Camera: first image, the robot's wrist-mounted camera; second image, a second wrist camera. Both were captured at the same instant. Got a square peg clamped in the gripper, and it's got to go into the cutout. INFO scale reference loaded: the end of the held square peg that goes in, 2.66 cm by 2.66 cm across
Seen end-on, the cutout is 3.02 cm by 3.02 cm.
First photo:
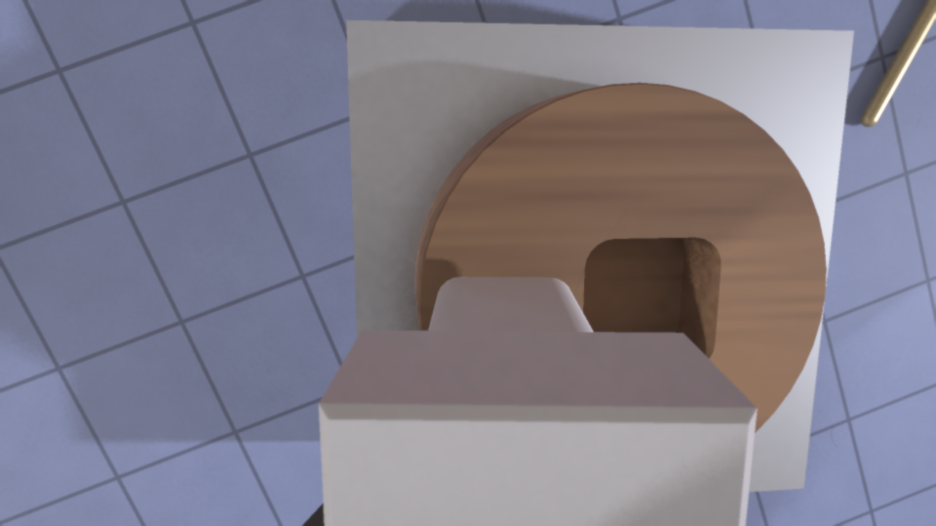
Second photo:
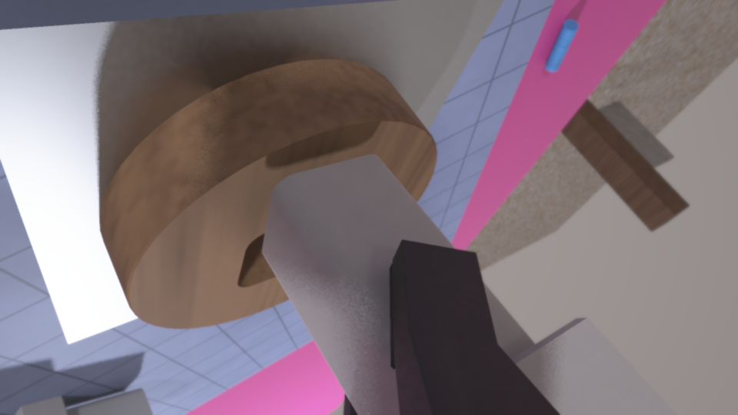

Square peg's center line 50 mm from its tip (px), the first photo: [518, 473]
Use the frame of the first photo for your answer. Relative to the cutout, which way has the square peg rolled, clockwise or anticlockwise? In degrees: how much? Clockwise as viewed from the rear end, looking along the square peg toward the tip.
0°
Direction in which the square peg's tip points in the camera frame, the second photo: [-0.54, -0.70, 0.48]
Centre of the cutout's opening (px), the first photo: [651, 307]
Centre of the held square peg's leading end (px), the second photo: [321, 207]
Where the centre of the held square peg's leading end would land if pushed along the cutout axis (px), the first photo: [497, 330]
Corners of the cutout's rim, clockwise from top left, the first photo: [585, 239], [723, 236], [713, 371], [580, 376]
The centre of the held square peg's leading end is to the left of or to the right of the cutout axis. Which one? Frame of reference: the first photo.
Left
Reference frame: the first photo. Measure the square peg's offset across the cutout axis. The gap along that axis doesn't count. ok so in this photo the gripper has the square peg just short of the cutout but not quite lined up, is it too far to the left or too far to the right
too far to the left
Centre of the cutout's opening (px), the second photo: [291, 249]
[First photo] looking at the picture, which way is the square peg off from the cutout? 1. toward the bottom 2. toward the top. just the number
1
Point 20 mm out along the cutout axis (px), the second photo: [325, 309]
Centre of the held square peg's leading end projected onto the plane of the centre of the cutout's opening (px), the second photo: [304, 180]
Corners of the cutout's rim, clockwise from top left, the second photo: [248, 237], [351, 203], [324, 258], [234, 292]
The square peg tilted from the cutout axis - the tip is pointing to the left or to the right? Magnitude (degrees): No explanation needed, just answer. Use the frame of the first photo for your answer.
Right, 8°
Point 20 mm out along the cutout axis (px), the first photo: [693, 334]
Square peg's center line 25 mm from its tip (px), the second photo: [383, 295]
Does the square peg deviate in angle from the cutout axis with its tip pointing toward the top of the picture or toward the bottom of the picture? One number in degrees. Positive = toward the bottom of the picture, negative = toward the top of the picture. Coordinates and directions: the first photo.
-1
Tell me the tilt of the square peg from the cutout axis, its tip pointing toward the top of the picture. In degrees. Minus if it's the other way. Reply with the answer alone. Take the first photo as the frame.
+1
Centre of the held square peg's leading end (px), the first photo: [504, 342]
